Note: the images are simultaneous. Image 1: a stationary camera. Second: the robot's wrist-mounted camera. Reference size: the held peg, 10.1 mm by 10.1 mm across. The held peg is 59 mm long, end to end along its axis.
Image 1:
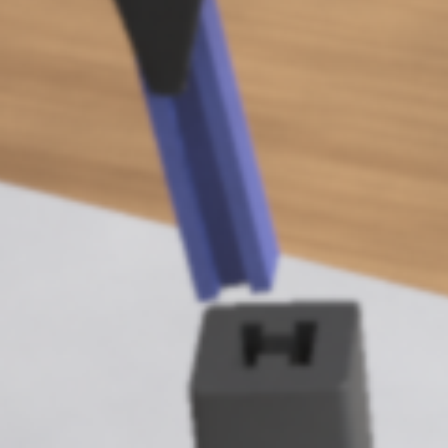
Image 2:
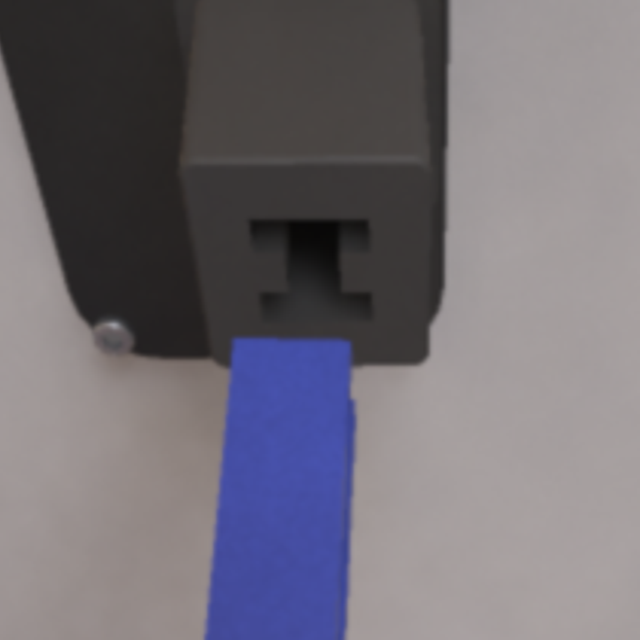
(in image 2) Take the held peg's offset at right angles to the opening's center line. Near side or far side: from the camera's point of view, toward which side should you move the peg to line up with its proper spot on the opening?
Near side
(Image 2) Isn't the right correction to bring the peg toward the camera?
Yes
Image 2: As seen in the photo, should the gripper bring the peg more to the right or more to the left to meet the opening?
It should bring it more to the right.
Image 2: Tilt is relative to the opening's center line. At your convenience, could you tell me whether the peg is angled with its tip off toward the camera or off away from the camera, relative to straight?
Toward
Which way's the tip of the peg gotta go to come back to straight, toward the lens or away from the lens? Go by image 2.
Away
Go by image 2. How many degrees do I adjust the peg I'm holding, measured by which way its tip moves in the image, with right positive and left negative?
-2°
